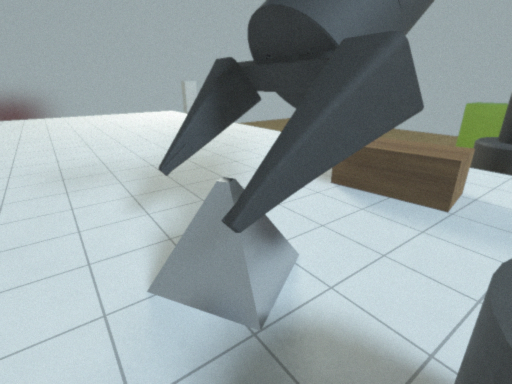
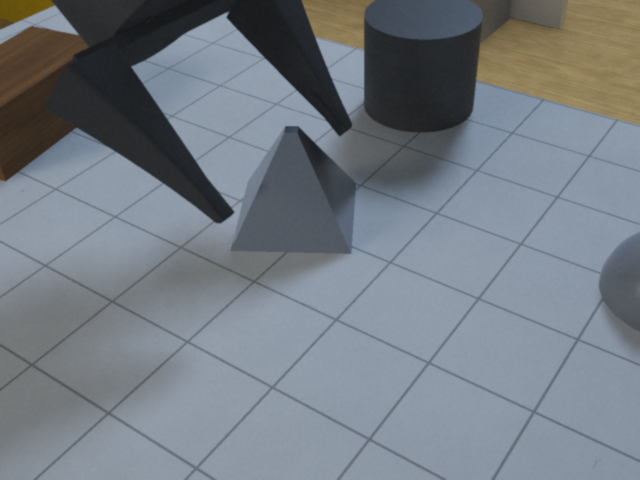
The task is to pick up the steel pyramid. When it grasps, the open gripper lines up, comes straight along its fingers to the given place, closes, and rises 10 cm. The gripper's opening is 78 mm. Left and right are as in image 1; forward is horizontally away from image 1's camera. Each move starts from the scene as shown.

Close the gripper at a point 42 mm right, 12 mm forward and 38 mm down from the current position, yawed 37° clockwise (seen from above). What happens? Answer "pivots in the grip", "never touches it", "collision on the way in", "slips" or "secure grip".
collision on the way in

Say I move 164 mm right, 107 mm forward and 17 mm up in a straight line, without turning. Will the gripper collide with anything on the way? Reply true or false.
false
